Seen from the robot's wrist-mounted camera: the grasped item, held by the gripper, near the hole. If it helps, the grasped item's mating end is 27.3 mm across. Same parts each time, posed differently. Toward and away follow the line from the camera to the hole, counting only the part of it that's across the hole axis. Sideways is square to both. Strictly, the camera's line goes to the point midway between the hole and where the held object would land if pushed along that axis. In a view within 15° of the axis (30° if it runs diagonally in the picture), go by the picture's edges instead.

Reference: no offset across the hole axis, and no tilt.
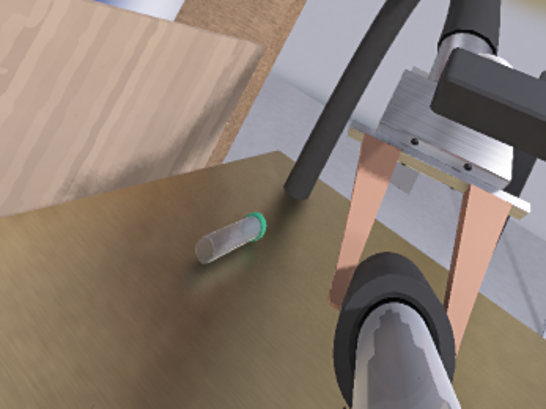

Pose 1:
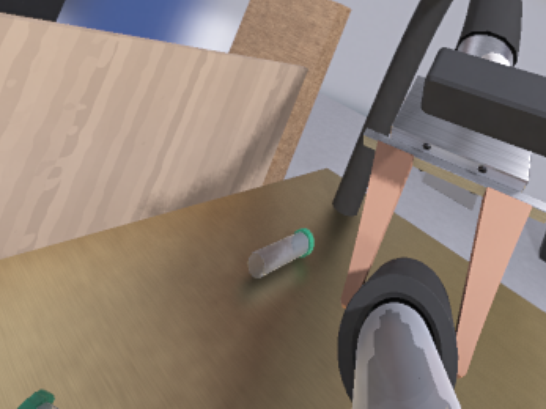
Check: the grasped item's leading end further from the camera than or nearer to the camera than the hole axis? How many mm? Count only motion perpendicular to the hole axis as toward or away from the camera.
0 mm

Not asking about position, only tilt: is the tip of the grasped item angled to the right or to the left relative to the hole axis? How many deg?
10° left
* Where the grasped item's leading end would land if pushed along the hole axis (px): (395, 346)

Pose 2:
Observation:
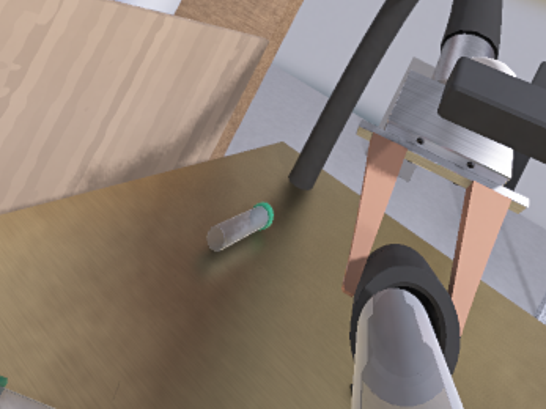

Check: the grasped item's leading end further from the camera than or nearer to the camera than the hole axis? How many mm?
6 mm nearer

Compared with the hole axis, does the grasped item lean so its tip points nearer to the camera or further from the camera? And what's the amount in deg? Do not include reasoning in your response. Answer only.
2° nearer
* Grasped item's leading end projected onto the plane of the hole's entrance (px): (391, 317)

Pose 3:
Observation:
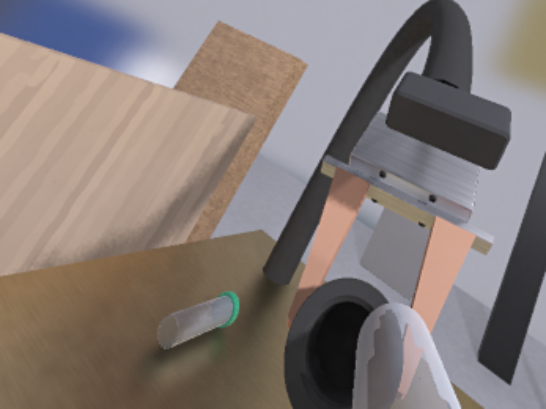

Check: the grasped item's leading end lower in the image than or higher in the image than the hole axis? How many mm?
1 mm higher

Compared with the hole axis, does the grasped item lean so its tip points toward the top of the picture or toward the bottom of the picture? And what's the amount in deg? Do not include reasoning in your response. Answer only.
13° up

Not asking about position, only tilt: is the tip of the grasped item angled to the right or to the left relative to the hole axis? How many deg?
0°
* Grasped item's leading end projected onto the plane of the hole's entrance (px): (393, 346)

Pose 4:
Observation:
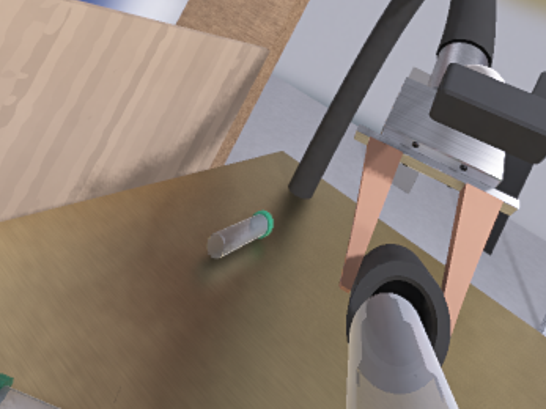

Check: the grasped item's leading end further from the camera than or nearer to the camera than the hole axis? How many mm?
3 mm nearer

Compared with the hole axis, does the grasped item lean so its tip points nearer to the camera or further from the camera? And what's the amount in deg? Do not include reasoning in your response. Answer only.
3° nearer

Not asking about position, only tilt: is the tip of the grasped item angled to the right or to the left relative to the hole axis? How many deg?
2° left
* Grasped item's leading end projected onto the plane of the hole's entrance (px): (383, 316)

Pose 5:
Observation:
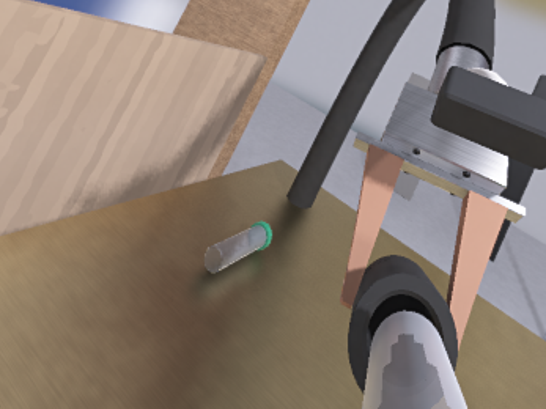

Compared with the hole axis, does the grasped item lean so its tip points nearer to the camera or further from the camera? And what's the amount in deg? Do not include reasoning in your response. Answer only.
2° further

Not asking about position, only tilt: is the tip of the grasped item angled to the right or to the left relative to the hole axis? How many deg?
3° right
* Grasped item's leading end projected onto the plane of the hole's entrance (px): (403, 340)

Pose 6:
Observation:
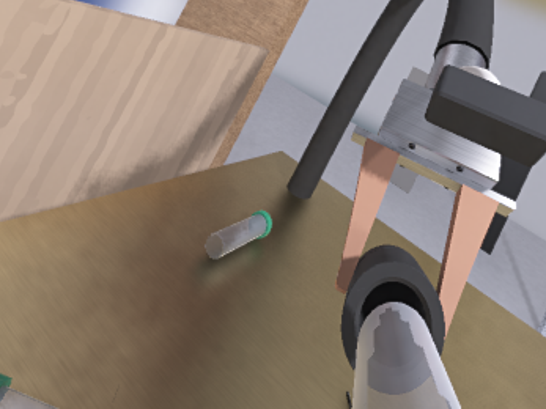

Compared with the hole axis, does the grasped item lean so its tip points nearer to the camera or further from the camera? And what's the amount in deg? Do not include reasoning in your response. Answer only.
0°

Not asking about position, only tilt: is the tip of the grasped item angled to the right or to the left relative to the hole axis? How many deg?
0°
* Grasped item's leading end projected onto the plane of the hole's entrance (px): (390, 324)

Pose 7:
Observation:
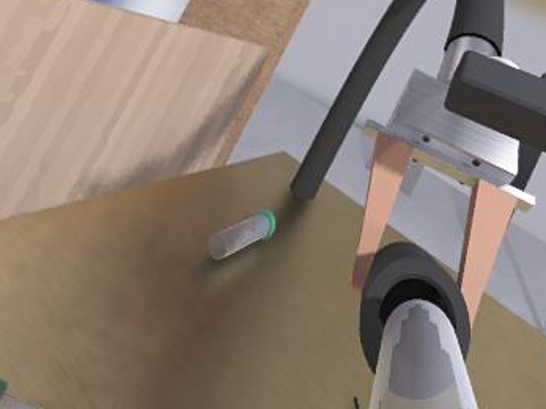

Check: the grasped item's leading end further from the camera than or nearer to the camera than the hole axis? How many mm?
3 mm further

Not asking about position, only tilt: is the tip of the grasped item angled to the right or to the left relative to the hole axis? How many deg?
6° right
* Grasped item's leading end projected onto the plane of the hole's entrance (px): (415, 332)
